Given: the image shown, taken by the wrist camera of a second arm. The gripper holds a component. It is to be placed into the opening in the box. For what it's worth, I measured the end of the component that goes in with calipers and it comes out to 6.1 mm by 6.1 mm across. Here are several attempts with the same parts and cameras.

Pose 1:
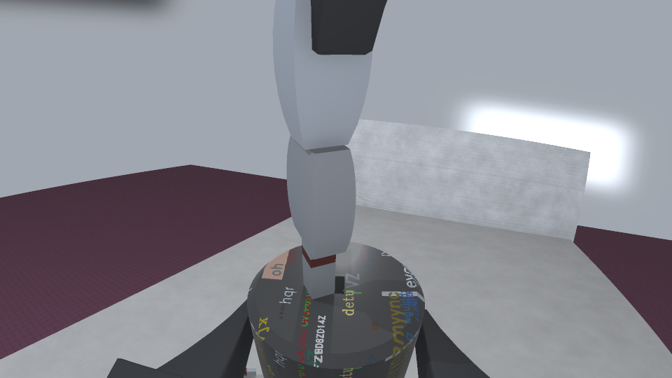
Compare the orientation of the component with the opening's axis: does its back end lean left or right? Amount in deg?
0.0°
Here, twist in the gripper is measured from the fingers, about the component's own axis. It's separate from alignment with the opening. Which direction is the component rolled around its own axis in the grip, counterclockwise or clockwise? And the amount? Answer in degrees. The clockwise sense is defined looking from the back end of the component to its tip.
0.0°
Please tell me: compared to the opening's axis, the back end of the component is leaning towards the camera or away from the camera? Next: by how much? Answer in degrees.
0.0°
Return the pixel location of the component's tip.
(318, 289)
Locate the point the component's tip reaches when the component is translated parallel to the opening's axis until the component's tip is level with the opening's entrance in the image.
(318, 289)
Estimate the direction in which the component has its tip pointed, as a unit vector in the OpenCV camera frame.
[-0.02, 0.89, 0.45]

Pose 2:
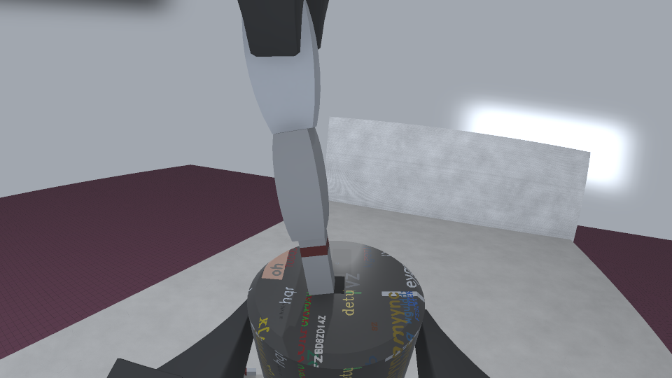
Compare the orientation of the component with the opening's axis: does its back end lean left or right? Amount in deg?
left, 9.3°
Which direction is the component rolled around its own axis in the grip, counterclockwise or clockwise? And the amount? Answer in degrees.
counterclockwise, 9.3°
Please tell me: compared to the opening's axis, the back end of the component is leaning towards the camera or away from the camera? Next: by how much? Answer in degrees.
away, 14.5°
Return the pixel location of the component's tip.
(322, 288)
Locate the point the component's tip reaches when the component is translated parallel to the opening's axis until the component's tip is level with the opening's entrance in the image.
(322, 292)
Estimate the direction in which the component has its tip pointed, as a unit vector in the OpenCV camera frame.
[0.14, 0.97, 0.21]

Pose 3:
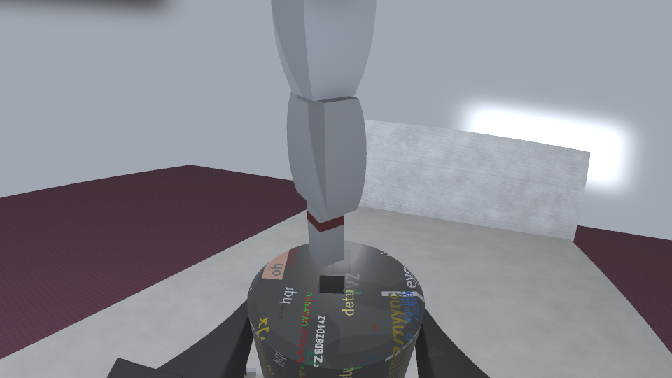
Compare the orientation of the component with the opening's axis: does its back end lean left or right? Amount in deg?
left, 1.8°
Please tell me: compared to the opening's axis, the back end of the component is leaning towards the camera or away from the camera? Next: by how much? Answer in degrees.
towards, 1.0°
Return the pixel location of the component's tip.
(326, 257)
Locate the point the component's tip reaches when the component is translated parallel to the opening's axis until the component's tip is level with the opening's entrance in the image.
(326, 284)
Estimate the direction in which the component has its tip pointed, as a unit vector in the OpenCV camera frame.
[0.01, 0.89, 0.47]

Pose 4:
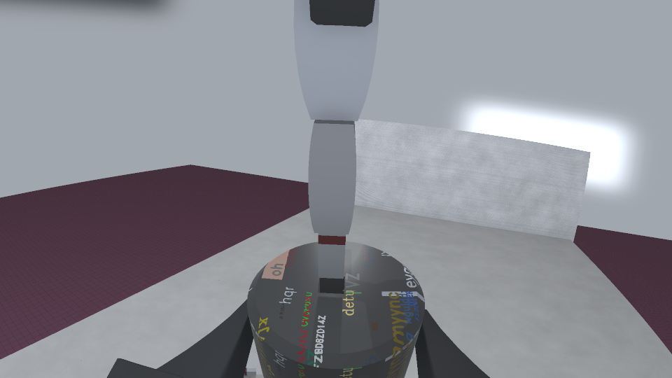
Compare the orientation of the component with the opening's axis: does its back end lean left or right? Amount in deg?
left, 0.1°
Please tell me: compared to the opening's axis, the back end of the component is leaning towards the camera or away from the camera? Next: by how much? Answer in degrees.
0.0°
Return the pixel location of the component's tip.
(331, 270)
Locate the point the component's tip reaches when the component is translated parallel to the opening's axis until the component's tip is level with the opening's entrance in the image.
(331, 284)
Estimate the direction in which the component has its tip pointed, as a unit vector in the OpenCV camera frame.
[-0.02, 0.89, 0.45]

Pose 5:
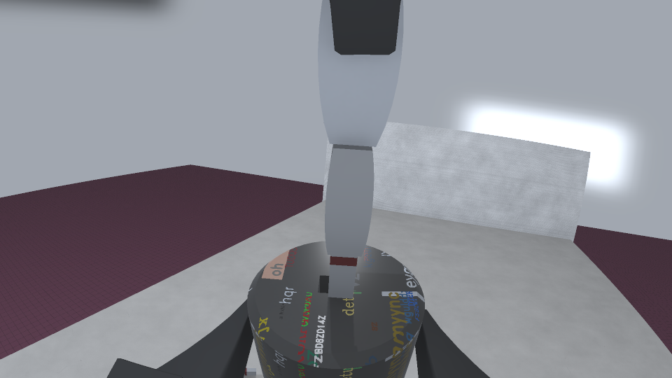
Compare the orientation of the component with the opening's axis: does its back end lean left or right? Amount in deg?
right, 1.6°
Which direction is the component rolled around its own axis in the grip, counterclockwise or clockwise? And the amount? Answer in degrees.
0.0°
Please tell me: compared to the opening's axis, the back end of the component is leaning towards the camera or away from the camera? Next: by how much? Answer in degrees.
away, 2.0°
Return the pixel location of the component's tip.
(340, 290)
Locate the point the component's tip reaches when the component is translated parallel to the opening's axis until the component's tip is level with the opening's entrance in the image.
(340, 291)
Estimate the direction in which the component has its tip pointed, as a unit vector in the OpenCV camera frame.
[-0.05, 0.91, 0.42]

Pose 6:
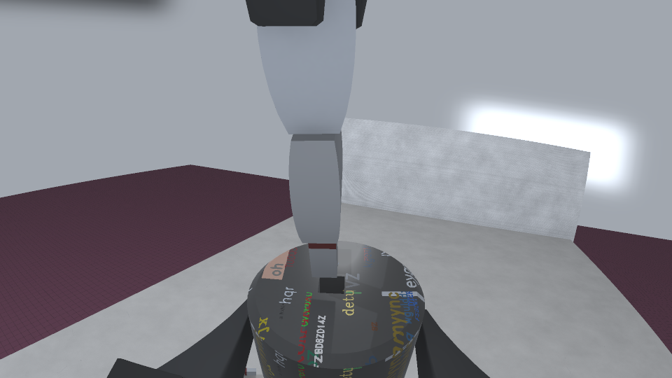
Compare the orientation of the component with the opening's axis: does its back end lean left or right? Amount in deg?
left, 2.7°
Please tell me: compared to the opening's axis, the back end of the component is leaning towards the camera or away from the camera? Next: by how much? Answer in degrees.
towards, 9.2°
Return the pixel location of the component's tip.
(325, 268)
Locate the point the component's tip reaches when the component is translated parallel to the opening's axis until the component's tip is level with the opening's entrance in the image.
(325, 284)
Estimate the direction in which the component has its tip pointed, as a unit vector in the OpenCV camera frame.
[0.02, 0.81, 0.59]
